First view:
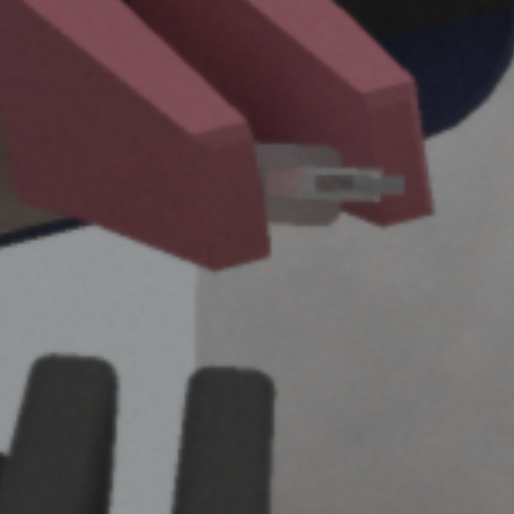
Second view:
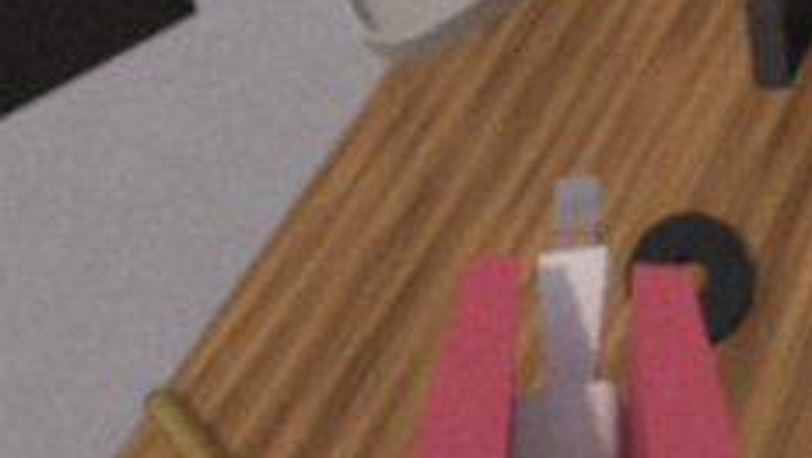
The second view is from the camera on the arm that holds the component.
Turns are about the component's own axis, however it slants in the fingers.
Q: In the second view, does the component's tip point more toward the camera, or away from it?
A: Away

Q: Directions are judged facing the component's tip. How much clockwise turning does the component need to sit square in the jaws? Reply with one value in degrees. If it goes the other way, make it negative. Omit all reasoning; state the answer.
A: -16
